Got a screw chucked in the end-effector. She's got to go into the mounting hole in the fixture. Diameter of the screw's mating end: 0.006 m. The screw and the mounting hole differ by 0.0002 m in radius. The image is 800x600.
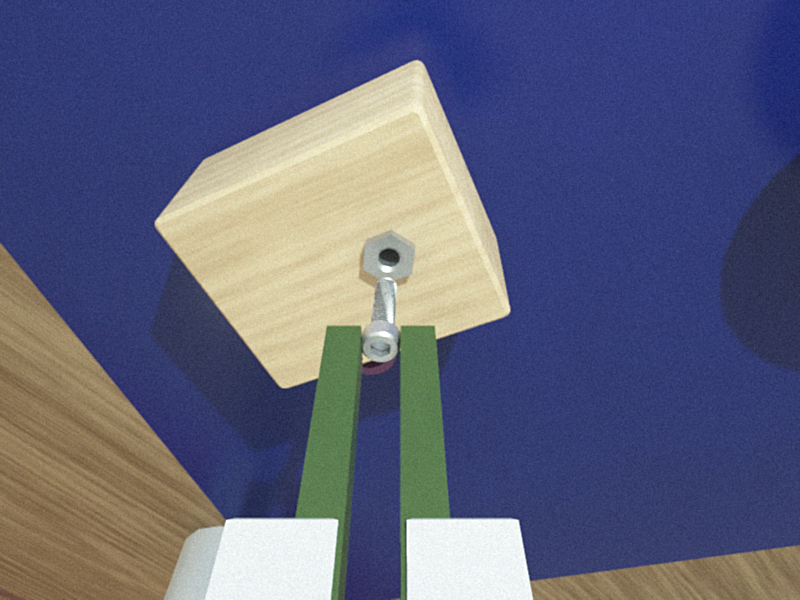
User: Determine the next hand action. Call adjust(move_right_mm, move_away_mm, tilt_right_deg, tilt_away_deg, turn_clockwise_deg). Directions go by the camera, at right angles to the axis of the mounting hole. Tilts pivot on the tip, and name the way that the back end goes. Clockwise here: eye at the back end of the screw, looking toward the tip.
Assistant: adjust(0.0, -0.1, 0, 0, 0)
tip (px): (386, 286)
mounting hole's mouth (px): (388, 259)
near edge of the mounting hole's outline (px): (389, 250)
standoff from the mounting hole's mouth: 14 mm
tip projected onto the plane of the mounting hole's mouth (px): (389, 260)
